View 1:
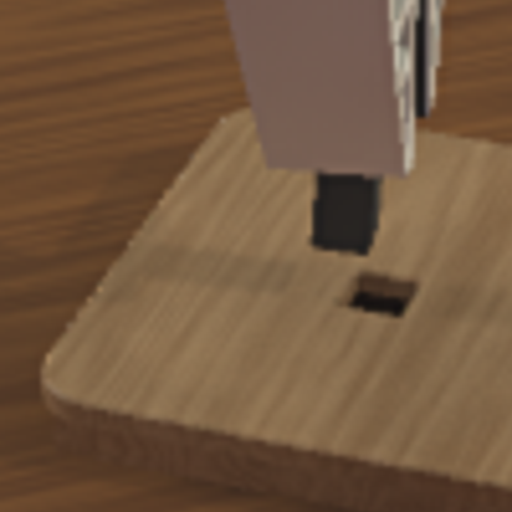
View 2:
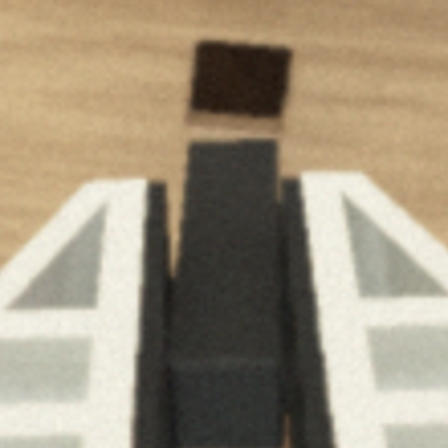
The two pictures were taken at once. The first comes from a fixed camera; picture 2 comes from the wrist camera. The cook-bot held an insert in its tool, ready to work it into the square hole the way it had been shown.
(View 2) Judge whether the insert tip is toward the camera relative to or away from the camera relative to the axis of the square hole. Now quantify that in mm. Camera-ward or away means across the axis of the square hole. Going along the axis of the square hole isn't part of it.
away, 4.6 mm

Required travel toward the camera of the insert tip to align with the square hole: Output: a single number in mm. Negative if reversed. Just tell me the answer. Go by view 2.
4.6

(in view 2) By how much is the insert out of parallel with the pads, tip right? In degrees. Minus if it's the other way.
2

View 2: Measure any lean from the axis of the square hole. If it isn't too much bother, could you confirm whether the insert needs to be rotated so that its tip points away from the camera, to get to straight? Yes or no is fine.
No

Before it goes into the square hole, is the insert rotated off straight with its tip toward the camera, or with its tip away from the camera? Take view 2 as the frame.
It's rotated with its tip away from the camera.

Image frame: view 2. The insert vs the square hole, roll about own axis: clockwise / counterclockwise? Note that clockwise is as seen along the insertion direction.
counterclockwise

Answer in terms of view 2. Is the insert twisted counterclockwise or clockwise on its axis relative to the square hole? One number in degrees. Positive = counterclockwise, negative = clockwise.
8

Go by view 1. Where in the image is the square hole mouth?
[379, 292]

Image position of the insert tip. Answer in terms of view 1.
[344, 239]

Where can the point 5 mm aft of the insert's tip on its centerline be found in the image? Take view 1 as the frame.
[347, 204]

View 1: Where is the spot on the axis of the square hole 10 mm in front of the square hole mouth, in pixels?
[380, 223]

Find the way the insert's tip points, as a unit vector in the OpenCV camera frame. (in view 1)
[-0.11, 0.92, 0.38]

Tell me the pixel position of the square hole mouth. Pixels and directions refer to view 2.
[240, 90]

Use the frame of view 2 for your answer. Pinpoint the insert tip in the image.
[234, 176]

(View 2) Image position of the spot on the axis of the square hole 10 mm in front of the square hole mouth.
[241, 147]

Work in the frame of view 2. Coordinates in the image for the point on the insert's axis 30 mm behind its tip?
[226, 398]

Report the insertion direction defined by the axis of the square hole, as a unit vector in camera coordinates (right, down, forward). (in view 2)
[0.02, -0.53, 0.85]

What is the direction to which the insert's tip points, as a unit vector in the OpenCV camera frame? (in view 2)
[0.04, -0.49, 0.87]

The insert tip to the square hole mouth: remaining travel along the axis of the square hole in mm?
6.8 mm

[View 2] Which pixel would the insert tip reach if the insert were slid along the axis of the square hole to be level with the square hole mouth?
[234, 137]

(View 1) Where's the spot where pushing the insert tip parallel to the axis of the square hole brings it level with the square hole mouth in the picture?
[343, 285]

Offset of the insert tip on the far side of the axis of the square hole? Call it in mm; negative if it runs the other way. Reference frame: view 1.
1.4
